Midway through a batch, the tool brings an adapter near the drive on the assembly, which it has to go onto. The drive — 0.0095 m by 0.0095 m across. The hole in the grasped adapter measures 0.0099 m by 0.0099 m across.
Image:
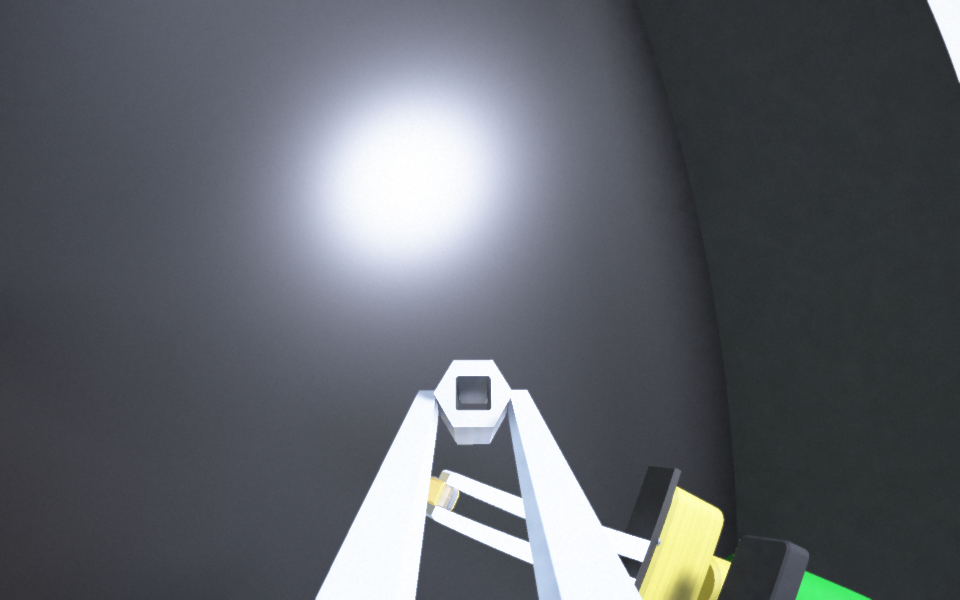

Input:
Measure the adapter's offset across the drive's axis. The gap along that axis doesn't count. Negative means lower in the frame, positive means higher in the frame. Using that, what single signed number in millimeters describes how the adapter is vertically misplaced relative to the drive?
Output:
+25 mm
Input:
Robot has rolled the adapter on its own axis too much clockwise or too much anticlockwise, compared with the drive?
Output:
anticlockwise
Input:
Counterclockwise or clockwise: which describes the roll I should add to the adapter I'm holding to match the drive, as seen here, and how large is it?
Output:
Clockwise, 24°.
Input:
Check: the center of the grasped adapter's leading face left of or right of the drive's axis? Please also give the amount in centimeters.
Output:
1.6 cm right
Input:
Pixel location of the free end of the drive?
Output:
(428, 488)
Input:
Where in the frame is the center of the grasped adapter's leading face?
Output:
(473, 417)
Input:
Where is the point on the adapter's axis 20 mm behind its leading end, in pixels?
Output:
(473, 405)
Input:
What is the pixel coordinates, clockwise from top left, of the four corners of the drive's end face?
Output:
(422, 474), (442, 483), (433, 503), (413, 494)
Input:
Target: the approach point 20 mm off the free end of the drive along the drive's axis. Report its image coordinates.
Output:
(422, 486)
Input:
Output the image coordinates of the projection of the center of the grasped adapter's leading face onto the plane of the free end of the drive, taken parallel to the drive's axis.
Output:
(472, 422)
